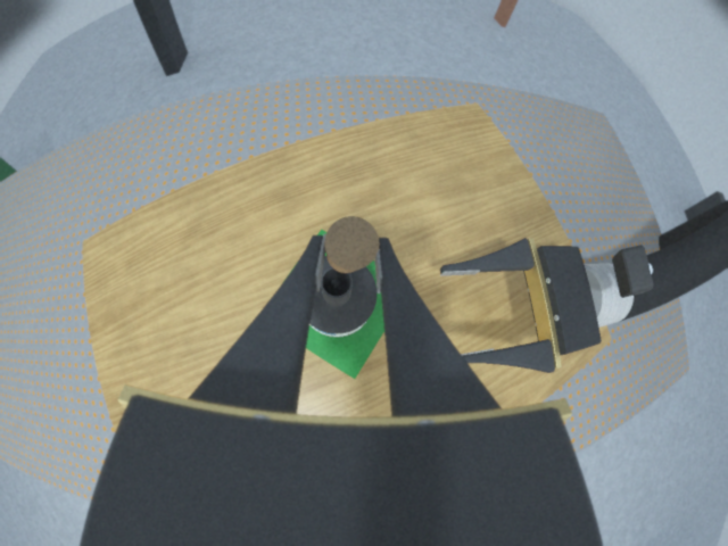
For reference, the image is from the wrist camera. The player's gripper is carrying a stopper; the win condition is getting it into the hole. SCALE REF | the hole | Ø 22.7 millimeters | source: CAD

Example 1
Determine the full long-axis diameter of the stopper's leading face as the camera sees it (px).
39 px

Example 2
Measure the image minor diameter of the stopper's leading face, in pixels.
38 px

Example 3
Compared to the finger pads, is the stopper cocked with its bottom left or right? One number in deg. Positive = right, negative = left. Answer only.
-5

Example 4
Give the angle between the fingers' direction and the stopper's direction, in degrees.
41°

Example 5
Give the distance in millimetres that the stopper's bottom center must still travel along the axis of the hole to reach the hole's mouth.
Unclear when looking along the axis: roughly 69 to 94 mm. A look from the side would settle it.

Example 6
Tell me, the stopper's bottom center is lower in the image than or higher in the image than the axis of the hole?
lower

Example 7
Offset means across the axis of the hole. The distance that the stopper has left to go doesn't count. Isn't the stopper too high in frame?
No

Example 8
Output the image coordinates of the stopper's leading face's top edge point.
[346, 234]

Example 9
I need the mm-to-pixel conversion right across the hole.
1.3

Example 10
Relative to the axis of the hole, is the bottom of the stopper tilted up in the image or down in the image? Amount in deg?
up, 12°

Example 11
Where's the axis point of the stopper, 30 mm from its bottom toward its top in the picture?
[351, 244]

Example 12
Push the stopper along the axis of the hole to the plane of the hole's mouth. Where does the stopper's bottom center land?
[343, 286]

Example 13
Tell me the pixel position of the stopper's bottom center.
[345, 253]

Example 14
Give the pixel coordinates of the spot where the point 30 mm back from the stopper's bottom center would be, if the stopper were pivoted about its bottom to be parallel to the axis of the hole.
[347, 230]

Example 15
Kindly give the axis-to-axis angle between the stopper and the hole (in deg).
12°
